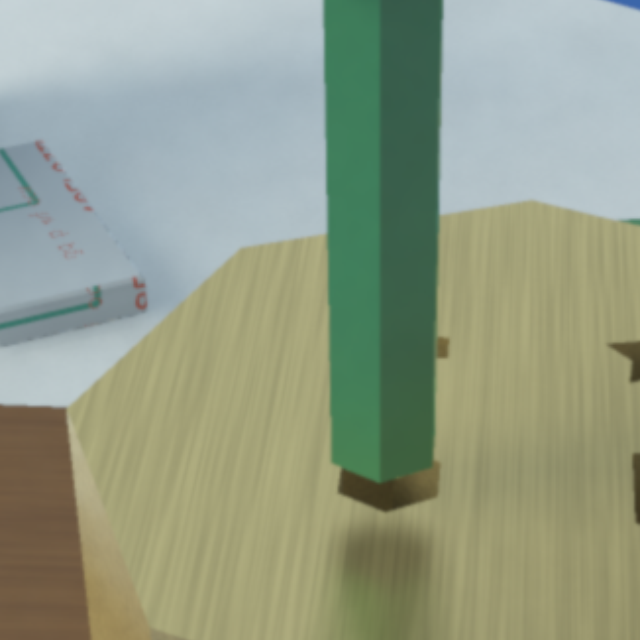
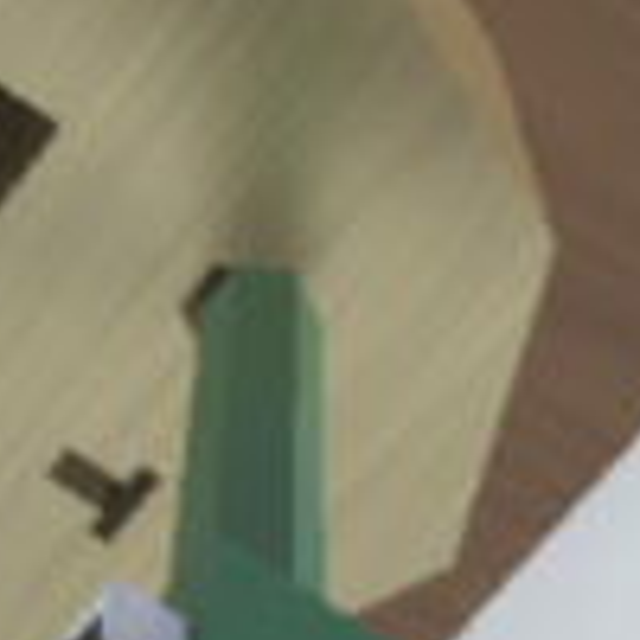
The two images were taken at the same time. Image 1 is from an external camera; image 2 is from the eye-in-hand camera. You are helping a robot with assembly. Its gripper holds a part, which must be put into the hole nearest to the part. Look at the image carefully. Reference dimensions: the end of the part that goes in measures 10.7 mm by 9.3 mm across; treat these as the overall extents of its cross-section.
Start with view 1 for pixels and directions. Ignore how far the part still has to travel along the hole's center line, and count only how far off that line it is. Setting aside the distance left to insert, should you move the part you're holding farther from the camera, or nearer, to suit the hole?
Farther
